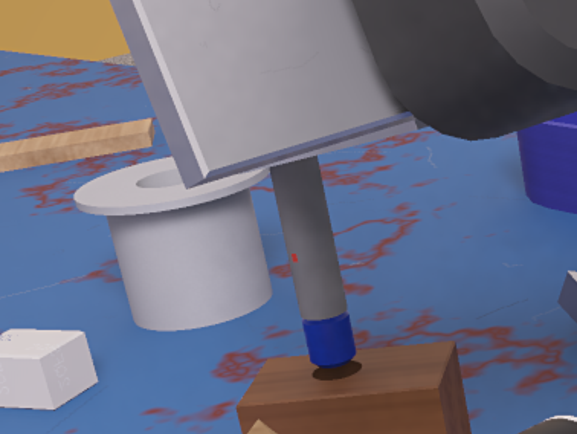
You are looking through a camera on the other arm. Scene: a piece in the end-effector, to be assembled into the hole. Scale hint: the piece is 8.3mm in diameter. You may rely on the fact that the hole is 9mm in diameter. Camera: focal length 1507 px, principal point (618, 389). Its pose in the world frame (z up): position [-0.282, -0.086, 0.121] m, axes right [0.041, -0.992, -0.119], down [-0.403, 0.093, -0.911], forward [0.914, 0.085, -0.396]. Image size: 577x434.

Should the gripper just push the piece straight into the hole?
Yes. It's lined up and straight, so guide it straight in.

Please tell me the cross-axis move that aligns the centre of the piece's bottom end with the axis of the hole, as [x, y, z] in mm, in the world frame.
[-0.2, -0.2, 0.0]

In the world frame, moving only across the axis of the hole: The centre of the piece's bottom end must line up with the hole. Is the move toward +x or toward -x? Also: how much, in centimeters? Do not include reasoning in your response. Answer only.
0.0 cm

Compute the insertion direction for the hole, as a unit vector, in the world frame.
[0.00, 0.00, -1.00]

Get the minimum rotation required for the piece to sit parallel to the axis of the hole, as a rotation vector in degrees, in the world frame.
[0, 0, 0]

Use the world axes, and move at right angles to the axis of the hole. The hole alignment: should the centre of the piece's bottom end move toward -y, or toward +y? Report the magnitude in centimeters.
0.0 cm
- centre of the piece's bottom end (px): (334, 361)
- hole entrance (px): (337, 370)
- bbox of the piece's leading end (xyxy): [316, 354, 351, 368]
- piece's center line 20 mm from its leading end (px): (312, 254)
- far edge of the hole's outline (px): (335, 361)
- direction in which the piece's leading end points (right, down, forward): [0.12, 0.91, 0.39]
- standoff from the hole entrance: 0.2 cm
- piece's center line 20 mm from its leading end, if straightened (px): (312, 255)
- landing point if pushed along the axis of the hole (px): (336, 370)
